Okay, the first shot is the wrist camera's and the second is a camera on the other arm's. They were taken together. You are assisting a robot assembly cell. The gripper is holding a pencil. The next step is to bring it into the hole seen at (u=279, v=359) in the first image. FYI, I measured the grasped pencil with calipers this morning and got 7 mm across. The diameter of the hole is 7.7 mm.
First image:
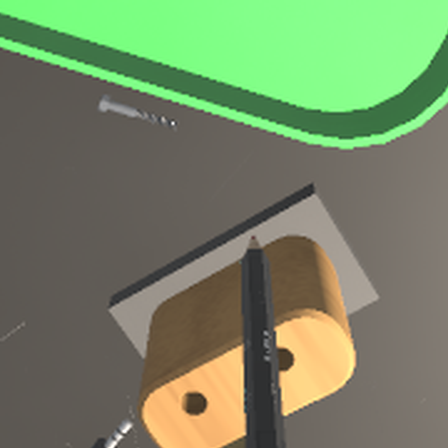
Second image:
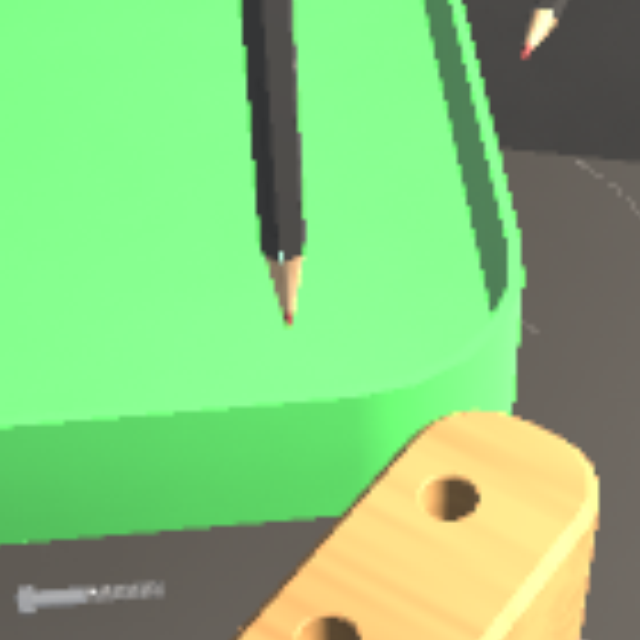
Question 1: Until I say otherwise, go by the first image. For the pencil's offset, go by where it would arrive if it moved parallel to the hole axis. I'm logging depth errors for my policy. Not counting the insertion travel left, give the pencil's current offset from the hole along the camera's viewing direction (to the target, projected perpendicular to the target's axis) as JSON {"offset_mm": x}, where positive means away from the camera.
{"offset_mm": -38.2}
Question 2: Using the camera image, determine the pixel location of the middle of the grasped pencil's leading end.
[253, 236]
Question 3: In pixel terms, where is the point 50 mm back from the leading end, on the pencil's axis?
[258, 321]
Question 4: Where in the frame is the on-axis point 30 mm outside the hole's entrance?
[284, 417]
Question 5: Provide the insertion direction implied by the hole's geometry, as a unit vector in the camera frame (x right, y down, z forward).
[0.09, -0.43, 0.90]
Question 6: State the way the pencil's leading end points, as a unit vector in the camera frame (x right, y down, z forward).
[0.09, -0.43, 0.90]
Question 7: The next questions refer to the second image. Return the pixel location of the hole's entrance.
[448, 496]
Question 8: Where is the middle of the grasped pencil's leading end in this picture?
[288, 328]
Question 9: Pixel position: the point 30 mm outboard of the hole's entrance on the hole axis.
[454, 339]
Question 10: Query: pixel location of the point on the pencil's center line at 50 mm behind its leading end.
[269, 41]
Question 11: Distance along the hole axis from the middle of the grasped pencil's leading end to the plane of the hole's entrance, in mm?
1.5 mm
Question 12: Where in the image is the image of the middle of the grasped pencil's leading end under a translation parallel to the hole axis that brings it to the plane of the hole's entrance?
[289, 335]
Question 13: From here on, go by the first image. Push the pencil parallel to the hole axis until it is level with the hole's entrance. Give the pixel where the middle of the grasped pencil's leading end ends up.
[253, 234]
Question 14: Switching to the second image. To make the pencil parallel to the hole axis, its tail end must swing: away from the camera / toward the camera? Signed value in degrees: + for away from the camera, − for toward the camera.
0
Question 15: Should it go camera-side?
Yes.
